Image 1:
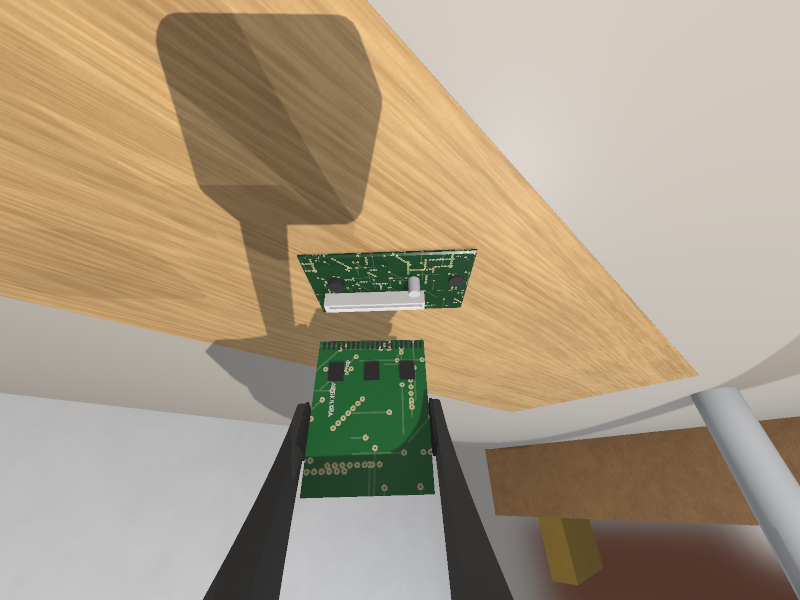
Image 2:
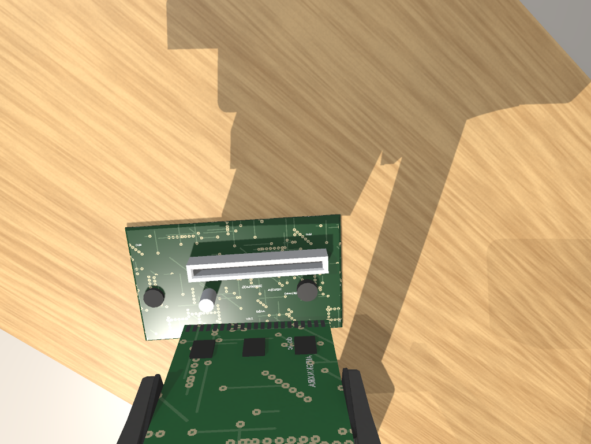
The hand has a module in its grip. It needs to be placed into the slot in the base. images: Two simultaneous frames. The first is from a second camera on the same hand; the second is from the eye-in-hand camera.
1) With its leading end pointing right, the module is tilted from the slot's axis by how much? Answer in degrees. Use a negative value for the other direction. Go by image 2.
0

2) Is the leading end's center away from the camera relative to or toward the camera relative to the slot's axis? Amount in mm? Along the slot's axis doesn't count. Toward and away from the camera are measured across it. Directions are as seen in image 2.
away, 8.1 mm

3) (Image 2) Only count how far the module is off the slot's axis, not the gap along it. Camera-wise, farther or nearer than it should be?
Farther

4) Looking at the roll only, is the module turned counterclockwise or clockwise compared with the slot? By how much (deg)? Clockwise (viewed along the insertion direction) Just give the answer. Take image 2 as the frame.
clockwise, 2 deg

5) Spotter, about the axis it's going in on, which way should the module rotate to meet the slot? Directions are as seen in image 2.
Counterclockwise

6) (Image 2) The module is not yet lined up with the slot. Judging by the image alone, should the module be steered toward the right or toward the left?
Toward the left

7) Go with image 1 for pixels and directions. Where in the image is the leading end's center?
(372, 341)

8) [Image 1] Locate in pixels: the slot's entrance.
(374, 307)

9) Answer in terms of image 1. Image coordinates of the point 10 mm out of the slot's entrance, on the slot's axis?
(374, 326)

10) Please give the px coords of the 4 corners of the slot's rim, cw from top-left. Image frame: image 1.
(328, 307), (420, 304), (420, 307), (329, 310)

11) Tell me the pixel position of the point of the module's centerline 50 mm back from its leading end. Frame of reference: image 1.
(368, 479)

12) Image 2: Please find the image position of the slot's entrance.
(258, 269)

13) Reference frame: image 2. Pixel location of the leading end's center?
(257, 324)

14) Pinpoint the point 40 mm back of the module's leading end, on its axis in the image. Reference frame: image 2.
(250, 424)

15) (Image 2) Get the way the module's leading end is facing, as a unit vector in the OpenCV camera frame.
[-0.05, -0.32, 0.94]

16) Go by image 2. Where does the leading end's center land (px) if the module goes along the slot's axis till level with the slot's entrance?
(259, 290)

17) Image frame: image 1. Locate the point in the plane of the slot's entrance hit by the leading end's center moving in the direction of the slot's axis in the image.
(373, 298)

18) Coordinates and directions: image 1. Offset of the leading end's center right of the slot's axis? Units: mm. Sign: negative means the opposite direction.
-0.8
